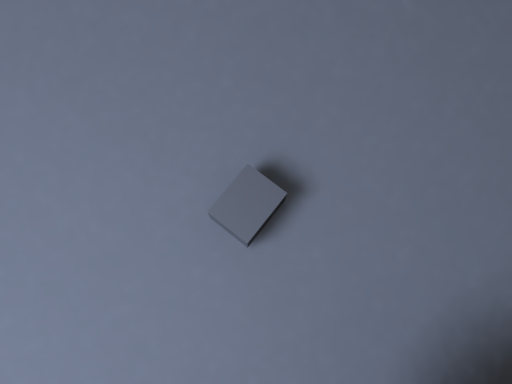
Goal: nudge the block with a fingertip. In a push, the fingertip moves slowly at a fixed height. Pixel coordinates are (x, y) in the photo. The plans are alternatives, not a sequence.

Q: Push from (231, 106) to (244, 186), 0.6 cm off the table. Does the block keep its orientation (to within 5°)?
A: No

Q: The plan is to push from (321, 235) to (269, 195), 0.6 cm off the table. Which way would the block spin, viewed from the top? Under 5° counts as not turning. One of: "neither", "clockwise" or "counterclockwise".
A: counterclockwise

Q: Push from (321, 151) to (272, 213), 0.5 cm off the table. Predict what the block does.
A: It slides, and turns clockwise by about 35° (seen from above).

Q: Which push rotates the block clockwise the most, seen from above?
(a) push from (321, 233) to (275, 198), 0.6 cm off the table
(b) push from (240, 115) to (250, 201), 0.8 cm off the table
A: (b)

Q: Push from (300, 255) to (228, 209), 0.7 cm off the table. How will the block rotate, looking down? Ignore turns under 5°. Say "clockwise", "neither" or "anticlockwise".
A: clockwise

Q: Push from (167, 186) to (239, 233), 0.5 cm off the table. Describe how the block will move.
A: It slides, and turns counterclockwise by about 65° (seen from above).

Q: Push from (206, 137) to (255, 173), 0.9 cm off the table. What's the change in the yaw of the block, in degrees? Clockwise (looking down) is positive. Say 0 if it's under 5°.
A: 50

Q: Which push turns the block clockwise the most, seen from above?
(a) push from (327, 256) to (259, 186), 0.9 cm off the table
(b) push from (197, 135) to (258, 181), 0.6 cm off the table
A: (b)
